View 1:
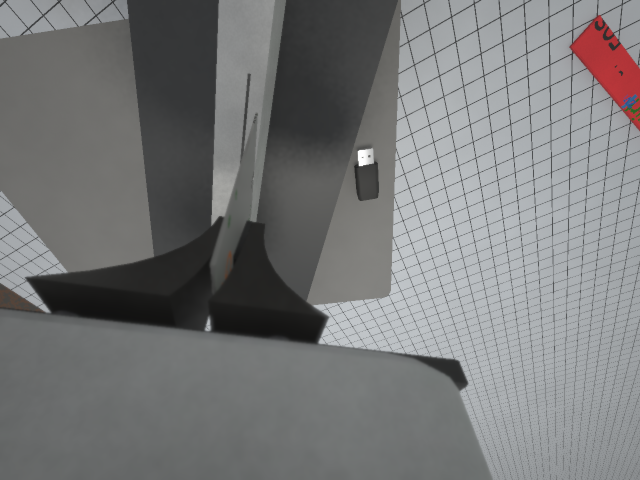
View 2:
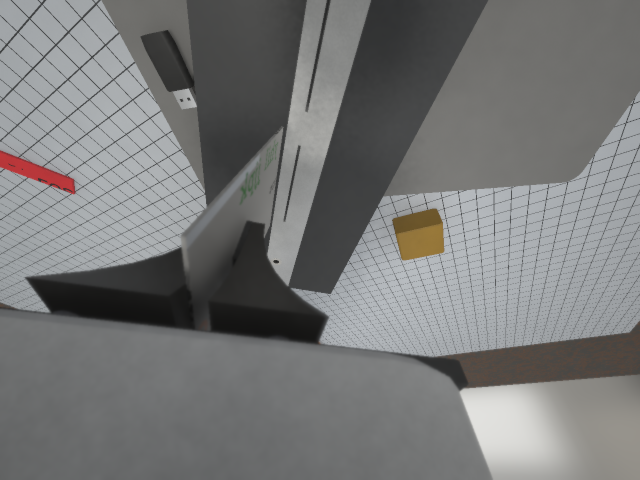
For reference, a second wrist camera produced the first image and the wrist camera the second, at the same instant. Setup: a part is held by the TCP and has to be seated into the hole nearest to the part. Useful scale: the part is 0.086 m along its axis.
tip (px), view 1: (253, 169)
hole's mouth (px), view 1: (243, 135)
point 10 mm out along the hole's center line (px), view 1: (239, 139)
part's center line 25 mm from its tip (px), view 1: (247, 198)
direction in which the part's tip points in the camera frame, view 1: [-0.09, -0.68, 0.73]
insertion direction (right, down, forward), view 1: [-0.03, -0.53, 0.85]
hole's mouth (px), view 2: (290, 188)
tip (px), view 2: (275, 181)
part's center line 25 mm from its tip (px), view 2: (261, 205)
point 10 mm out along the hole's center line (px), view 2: (288, 199)
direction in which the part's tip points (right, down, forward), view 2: [0.09, -0.58, 0.81]
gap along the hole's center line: 13.4 mm
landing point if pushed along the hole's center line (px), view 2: (278, 167)
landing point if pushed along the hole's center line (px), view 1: (258, 162)
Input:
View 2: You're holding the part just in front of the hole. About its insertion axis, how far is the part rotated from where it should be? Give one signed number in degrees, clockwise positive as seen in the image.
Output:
-2°
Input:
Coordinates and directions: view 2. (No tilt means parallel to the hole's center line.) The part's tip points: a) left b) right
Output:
b
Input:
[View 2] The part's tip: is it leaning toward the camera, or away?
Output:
away
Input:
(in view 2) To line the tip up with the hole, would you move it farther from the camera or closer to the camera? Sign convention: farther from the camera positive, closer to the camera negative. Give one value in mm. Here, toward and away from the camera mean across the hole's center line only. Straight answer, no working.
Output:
11.6
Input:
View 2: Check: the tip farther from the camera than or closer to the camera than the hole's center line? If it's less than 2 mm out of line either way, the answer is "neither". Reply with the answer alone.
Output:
closer
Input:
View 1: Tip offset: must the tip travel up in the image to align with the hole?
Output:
yes
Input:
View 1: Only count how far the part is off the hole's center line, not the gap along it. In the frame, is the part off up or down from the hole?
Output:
down
